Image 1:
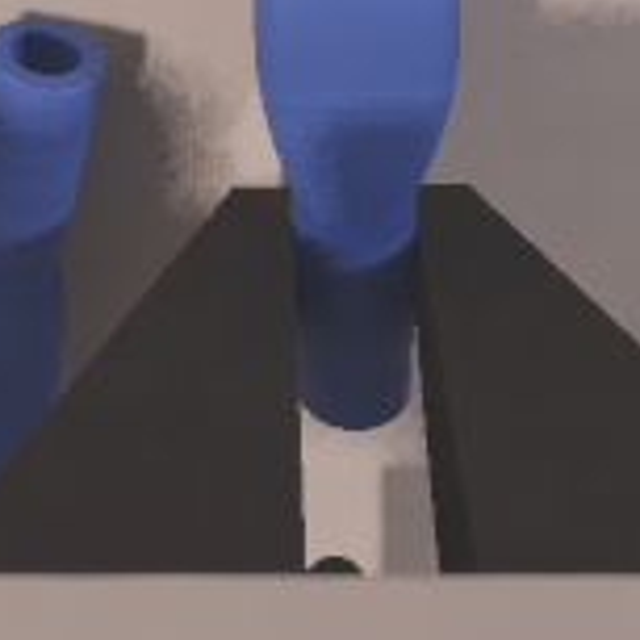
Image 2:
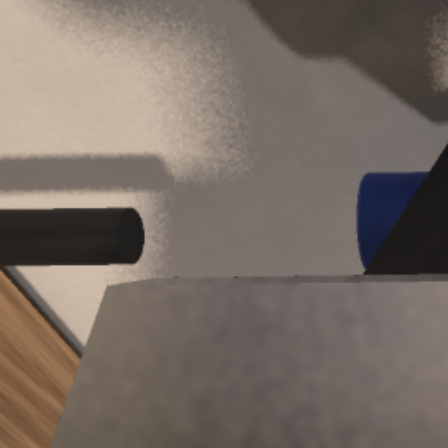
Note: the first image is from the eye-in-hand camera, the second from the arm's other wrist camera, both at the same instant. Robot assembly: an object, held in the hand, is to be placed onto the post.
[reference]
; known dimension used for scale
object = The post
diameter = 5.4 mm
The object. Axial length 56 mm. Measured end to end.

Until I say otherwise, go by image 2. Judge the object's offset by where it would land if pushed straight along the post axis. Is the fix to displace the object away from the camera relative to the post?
No
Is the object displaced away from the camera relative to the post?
Yes
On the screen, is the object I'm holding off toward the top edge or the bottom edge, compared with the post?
top
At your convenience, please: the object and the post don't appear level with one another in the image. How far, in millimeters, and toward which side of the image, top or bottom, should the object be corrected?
Toward the bottom, 1 mm
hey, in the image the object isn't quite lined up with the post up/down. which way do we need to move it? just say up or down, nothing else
down
